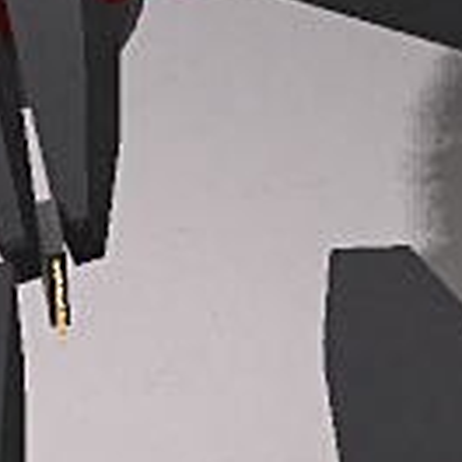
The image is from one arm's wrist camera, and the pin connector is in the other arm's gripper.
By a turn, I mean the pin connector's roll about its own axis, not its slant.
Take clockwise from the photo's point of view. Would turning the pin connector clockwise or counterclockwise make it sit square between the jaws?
counterclockwise

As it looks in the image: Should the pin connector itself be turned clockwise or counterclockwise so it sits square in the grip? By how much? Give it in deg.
15 degrees counterclockwise
